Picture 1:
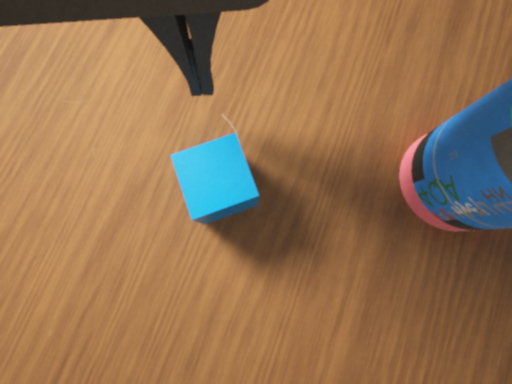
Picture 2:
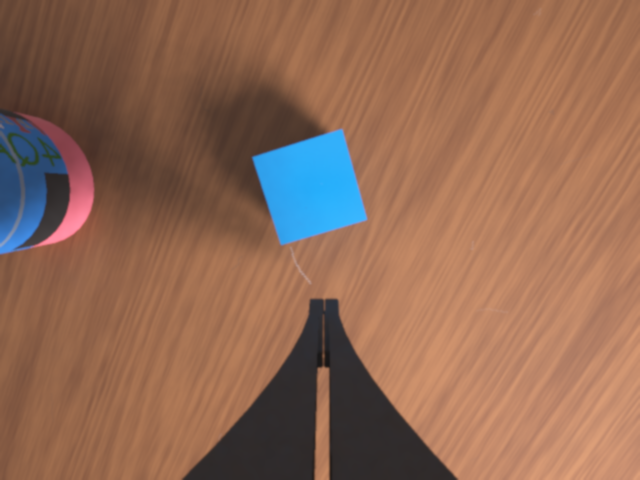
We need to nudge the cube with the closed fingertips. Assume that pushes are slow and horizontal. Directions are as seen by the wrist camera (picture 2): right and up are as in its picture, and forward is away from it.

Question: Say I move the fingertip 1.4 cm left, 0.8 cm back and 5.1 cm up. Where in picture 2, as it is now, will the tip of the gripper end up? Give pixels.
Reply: (291, 186)

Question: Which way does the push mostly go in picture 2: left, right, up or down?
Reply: up

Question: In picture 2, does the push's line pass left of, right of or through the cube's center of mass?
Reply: Left of it

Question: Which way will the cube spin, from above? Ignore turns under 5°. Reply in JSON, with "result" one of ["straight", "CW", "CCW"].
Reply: {"result": "CW"}

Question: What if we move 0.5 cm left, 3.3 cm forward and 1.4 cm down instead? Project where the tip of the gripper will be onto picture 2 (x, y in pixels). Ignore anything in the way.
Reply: (314, 318)

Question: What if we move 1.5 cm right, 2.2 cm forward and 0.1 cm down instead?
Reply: (351, 297)

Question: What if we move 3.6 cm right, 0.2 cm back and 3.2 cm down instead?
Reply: (408, 381)

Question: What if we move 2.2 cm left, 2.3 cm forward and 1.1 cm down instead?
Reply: (280, 317)

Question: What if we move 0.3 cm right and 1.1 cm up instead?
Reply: (331, 280)
